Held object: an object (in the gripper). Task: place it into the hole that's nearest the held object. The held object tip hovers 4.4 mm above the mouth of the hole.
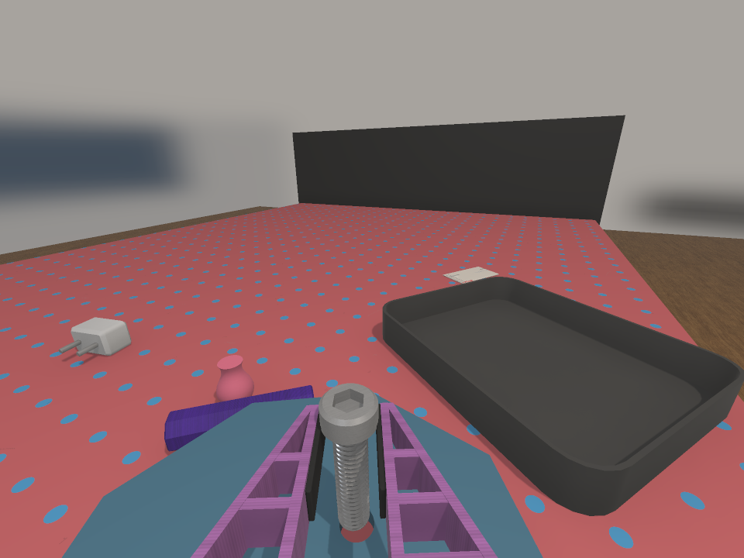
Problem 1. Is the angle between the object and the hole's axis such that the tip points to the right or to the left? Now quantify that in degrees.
0°
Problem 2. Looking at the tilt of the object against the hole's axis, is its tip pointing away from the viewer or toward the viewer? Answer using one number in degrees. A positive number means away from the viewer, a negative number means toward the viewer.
0
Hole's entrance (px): (356, 523)
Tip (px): (353, 514)
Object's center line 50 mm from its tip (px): (348, 406)
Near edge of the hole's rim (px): (357, 542)
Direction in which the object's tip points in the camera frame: [0.01, 0.94, 0.35]
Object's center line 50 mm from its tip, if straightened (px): (348, 406)
